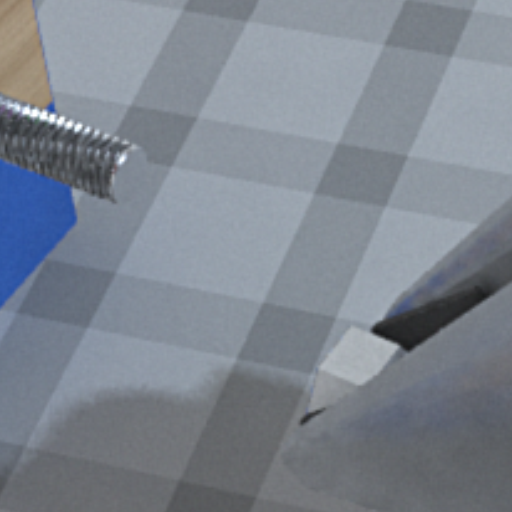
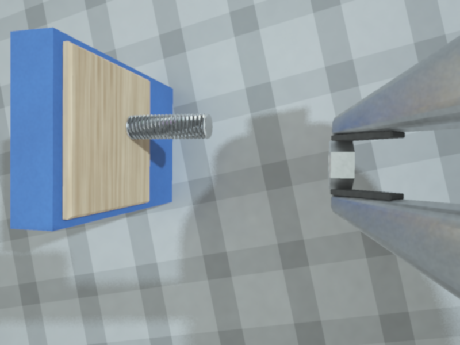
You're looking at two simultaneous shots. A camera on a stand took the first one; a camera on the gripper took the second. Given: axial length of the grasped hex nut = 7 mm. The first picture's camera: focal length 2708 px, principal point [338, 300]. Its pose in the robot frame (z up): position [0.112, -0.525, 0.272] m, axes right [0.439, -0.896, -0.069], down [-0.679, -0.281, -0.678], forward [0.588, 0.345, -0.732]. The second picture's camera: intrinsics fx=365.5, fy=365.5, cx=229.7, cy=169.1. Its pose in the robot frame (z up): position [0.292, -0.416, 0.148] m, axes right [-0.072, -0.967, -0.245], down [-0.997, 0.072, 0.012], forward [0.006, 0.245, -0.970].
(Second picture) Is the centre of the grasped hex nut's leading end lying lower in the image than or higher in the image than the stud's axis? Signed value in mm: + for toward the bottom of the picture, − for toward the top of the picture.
12.0
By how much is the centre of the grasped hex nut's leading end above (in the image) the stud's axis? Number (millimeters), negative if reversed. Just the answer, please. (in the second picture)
-12.0
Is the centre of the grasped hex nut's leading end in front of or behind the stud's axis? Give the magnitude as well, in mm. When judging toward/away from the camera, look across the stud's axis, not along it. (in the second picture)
6.9 mm behind
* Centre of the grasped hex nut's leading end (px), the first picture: [335, 381]
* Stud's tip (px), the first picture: [130, 176]
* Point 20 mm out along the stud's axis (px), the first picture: [268, 229]
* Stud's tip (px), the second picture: [209, 126]
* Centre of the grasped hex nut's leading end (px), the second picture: [328, 165]
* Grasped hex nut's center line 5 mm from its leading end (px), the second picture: [346, 165]
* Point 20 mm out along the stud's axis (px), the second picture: [274, 125]
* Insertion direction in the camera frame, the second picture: [-0.97, -0.01, 0.24]
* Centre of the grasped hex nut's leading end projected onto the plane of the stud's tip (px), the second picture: [215, 163]
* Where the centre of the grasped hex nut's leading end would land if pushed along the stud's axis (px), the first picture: [85, 279]
